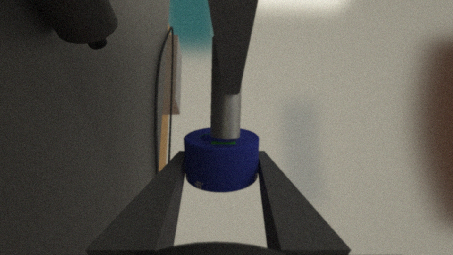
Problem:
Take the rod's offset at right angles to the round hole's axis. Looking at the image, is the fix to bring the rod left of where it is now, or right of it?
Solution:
The fix is to bring it left.
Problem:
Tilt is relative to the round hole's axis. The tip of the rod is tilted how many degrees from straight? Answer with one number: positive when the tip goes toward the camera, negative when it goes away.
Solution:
+8°
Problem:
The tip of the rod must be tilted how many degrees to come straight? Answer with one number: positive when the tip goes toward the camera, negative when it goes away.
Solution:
-8°
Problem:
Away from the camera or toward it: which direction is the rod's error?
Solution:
Toward the camera.
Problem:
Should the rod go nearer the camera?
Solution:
No
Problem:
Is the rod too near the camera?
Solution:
Yes
